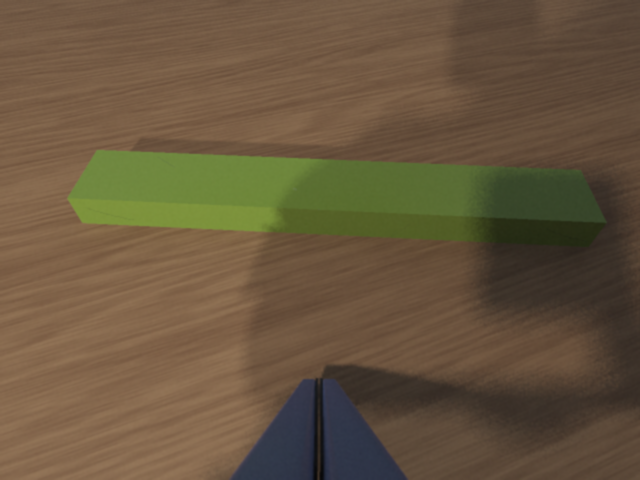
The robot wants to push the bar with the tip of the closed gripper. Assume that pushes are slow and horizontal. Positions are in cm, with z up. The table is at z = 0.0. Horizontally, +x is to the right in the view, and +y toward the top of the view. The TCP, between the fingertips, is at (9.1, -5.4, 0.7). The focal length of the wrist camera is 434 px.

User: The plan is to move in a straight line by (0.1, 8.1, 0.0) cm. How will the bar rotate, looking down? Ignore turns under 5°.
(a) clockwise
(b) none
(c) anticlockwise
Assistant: a

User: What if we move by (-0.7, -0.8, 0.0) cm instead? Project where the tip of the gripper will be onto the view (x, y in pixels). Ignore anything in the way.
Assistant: (287, 427)

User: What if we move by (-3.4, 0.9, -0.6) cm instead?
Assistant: (195, 366)

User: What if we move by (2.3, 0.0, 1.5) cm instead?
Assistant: (421, 368)

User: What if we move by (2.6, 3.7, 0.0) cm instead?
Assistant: (404, 271)

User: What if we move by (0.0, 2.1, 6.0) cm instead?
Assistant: (319, 144)
